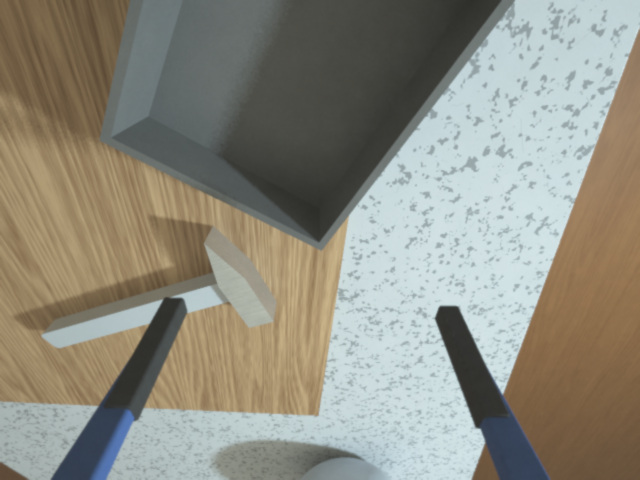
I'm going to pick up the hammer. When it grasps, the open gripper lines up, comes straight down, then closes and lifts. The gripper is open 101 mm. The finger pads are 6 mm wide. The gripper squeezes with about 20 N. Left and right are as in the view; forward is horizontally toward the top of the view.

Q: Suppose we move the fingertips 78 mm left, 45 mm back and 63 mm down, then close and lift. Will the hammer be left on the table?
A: Yes

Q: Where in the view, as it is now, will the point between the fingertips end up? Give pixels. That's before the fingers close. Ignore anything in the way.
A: (195, 284)

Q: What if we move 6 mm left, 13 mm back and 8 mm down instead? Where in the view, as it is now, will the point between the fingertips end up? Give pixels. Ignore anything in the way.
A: (299, 315)

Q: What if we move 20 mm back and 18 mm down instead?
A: (313, 308)

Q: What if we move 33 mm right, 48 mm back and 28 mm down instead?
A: (372, 331)

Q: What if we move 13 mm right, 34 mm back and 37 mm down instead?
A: (337, 300)

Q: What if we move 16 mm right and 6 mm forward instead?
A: (353, 297)

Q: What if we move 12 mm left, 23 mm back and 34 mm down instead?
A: (292, 290)

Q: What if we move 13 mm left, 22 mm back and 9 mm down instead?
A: (286, 326)

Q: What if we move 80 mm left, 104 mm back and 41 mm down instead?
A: (201, 368)
